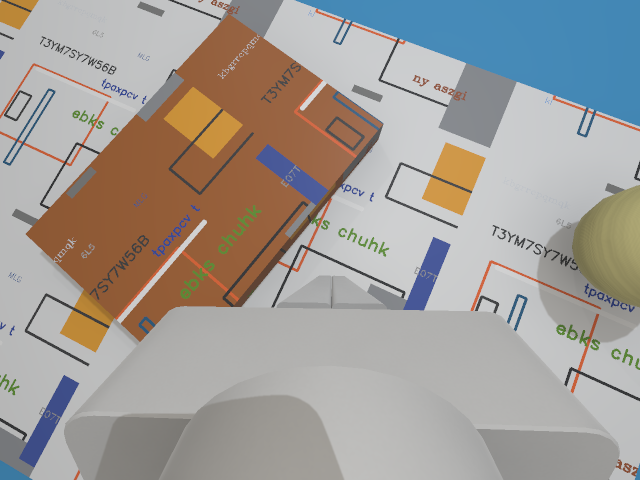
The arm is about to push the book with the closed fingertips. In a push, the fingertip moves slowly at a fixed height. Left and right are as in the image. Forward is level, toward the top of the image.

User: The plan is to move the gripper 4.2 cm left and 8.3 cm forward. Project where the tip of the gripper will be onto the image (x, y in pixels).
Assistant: [262, 144]

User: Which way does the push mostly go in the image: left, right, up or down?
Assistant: up

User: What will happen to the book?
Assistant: It slides, and turns counterclockwise by about 30° (seen from above).
